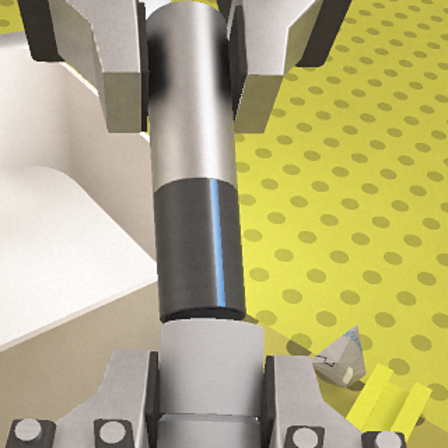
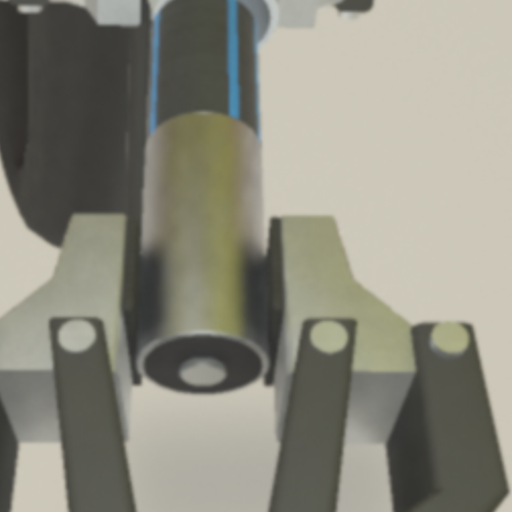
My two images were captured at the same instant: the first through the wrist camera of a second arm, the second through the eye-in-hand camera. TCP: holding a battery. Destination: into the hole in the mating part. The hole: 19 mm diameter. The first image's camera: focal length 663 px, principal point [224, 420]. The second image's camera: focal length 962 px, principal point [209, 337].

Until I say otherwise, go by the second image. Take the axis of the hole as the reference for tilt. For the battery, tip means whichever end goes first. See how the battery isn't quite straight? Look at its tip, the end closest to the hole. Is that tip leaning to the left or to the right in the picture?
Right

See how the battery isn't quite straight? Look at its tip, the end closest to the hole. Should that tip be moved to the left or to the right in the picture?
Left

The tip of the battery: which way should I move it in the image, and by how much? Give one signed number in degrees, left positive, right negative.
5°

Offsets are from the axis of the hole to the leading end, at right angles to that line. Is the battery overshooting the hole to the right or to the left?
left

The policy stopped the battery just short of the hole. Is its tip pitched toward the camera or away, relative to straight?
Its tip is pitched away from the camera.

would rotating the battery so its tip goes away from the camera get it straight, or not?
no

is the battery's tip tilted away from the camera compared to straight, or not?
yes
